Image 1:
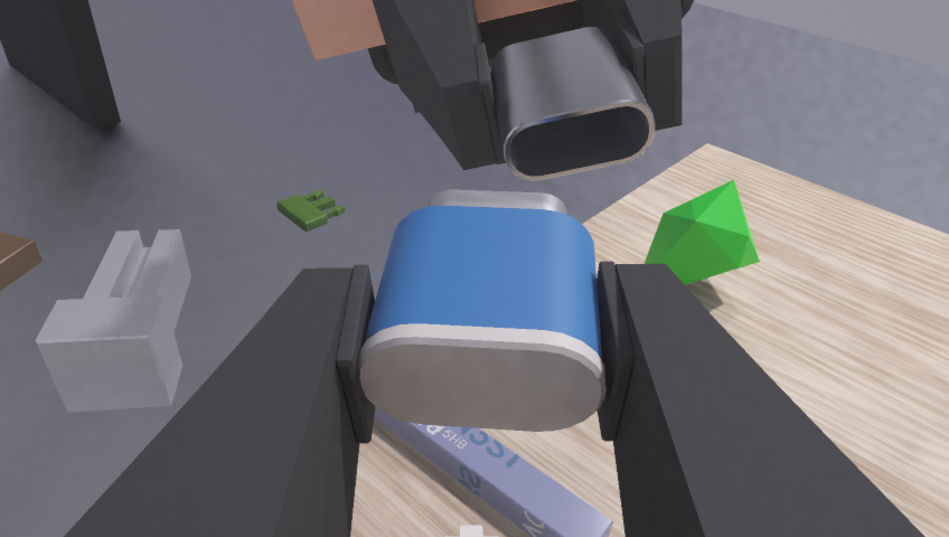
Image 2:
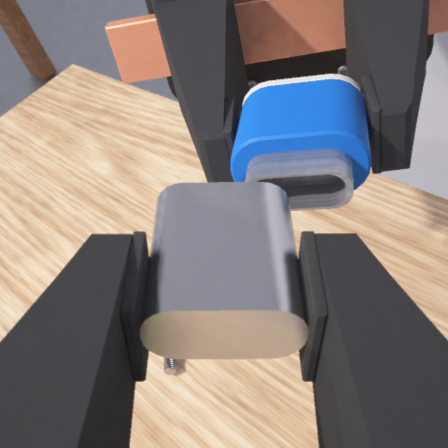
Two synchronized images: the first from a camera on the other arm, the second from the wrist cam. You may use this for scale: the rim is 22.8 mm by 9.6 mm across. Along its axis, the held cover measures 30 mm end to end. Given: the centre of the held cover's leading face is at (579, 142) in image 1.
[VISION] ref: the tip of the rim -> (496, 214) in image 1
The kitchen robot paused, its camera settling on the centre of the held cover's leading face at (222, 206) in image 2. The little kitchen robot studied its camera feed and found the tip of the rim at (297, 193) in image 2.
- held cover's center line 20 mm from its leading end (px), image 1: (560, 87)
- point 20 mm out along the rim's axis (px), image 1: (502, 146)
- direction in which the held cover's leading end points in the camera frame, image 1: [0.05, 0.66, -0.75]
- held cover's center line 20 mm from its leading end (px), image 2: (223, 285)
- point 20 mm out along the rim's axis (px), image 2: (293, 261)
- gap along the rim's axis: 11 mm
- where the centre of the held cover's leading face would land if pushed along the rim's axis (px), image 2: (230, 171)
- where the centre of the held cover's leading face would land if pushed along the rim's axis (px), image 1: (581, 183)

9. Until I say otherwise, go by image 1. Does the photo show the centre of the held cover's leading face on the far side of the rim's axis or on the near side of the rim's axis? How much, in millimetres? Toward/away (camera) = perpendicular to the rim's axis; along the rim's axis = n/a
7 mm to the near side

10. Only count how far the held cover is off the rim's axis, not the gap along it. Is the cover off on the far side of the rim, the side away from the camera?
No

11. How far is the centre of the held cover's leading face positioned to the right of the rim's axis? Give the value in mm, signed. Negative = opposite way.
13

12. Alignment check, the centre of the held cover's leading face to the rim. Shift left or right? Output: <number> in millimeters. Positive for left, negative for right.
13

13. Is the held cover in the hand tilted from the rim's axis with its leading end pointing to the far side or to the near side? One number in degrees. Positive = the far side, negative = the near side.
-1.8

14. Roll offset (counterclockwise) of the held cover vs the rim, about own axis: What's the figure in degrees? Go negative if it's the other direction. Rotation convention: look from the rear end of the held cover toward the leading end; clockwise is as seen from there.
-10.9

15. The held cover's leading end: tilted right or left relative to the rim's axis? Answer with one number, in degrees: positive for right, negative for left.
8.0

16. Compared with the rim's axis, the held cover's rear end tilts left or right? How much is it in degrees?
8.0° left

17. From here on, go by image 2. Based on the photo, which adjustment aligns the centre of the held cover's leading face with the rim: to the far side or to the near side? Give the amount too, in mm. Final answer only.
3 mm to the far side

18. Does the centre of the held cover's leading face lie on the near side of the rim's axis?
yes
